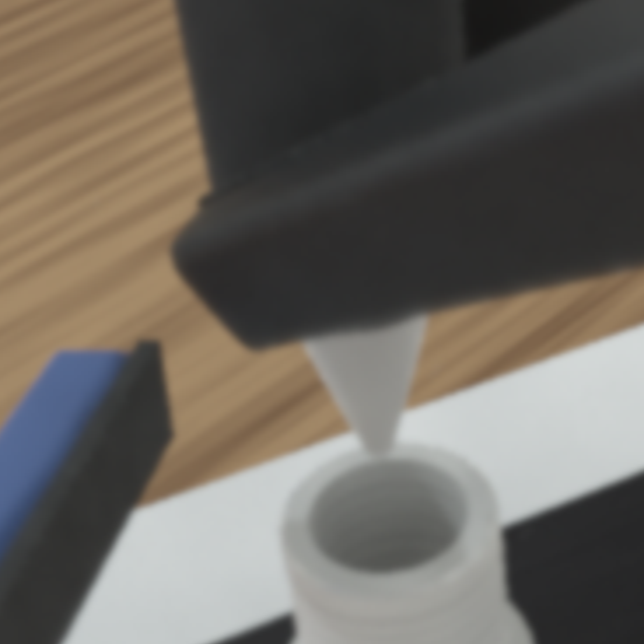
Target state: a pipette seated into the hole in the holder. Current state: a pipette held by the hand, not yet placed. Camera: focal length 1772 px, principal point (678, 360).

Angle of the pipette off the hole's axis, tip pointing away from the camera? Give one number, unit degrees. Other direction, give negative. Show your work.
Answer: If it were straight, the pipette would be seen about 47° from end-on
It's seen about 47° from end-on
Its back end leans 47 - 47 = 0°
Answer: 0
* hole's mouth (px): (389, 513)
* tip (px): (379, 445)
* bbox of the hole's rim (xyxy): [307, 458, 469, 573]
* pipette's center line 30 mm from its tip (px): (333, 104)
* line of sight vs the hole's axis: 45 degrees
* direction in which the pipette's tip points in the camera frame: [-0.01, 0.75, 0.66]
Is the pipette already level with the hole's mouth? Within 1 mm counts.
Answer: no
